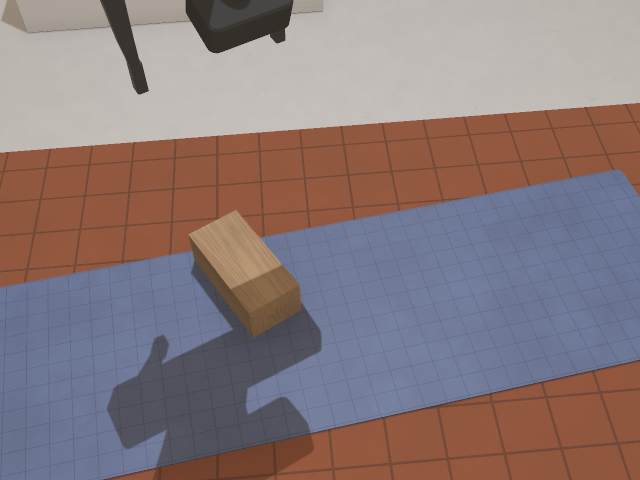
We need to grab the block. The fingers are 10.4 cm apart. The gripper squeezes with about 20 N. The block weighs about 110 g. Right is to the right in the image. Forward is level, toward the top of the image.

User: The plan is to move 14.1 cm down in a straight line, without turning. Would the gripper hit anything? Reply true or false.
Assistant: false
